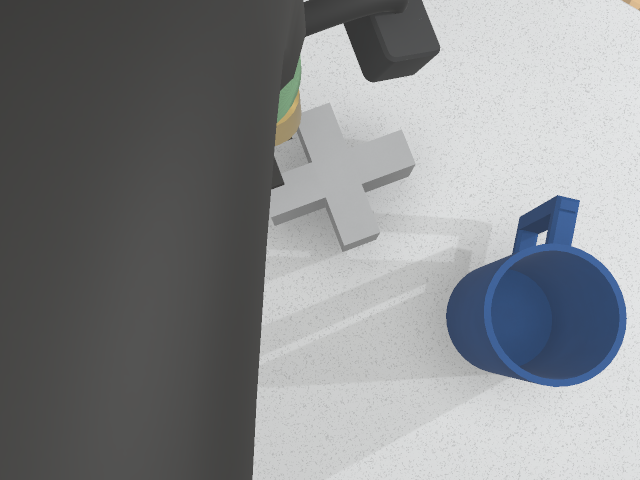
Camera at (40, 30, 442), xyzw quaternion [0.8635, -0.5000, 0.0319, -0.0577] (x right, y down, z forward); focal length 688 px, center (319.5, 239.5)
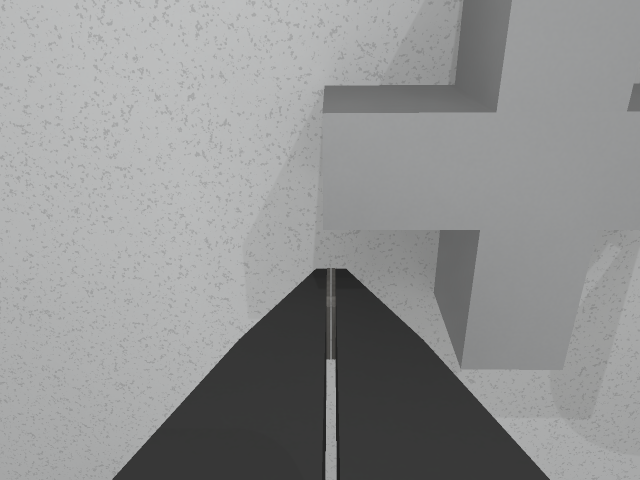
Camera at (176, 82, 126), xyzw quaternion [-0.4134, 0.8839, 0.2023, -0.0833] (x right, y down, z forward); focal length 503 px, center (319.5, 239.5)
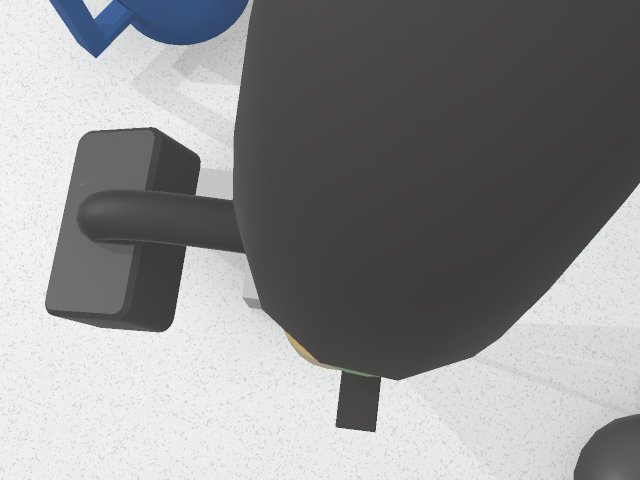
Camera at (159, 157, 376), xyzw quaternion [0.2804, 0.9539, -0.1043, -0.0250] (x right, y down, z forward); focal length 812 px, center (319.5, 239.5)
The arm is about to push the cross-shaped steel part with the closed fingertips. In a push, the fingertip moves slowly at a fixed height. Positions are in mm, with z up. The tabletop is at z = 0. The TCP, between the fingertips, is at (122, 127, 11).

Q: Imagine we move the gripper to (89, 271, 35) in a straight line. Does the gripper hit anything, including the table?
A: No
